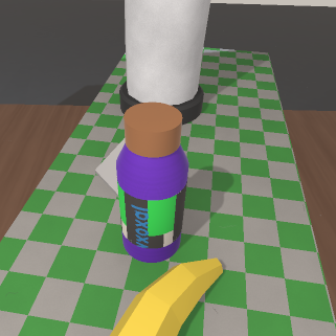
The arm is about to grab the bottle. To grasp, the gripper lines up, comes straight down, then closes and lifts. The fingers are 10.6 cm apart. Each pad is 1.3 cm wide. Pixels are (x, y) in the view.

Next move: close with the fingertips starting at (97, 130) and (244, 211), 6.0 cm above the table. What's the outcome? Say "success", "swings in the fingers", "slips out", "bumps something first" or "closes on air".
success
